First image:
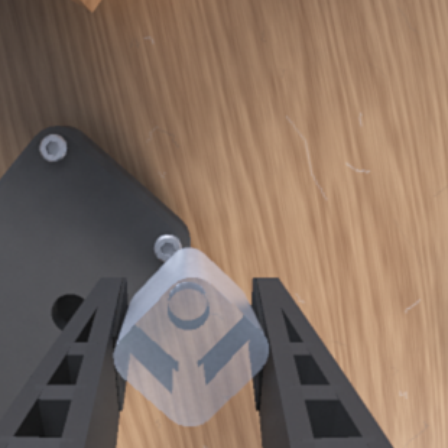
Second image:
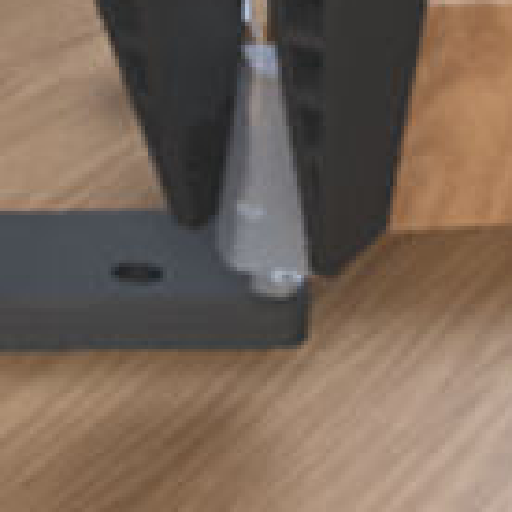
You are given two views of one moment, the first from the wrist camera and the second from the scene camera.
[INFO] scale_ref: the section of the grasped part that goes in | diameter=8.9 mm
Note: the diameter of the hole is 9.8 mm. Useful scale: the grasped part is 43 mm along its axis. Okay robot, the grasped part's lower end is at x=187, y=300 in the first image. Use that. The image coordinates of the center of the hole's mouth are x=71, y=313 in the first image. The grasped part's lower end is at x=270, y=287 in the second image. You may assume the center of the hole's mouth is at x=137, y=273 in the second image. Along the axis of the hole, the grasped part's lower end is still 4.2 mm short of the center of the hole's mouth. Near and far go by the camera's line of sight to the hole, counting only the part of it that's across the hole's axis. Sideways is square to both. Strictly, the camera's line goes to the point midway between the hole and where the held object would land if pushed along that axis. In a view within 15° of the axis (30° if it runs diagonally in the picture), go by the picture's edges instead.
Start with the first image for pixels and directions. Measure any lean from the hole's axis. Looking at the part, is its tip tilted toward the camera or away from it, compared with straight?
away
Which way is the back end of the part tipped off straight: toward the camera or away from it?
The back end is tipped toward the camera.
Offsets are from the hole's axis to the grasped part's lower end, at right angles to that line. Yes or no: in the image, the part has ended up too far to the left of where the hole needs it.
No
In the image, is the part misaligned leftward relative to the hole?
No
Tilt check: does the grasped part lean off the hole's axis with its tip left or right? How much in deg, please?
0 degrees
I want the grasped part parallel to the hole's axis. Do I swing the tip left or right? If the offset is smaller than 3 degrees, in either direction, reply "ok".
ok
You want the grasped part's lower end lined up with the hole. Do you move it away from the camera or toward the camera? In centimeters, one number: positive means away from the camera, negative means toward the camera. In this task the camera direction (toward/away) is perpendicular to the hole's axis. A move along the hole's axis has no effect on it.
1.38
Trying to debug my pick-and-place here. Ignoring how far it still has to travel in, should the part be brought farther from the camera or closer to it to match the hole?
Farther
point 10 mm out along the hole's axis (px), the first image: x=63, y=327
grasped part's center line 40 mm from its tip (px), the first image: x=190, y=349
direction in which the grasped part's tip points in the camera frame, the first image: [-0.02, -0.23, 0.97]
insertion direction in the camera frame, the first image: [0.00, -0.29, 0.96]
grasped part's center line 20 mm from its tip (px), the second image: x=286, y=184
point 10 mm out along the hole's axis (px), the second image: x=141, y=223
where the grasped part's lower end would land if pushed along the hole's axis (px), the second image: x=268, y=309
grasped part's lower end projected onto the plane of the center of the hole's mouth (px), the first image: x=188, y=295
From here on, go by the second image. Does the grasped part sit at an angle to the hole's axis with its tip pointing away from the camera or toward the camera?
toward
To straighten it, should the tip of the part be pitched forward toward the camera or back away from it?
The tip should be pitched back away from the camera.
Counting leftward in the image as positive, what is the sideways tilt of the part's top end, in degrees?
-4°
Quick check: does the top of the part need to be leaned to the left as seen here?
Yes.
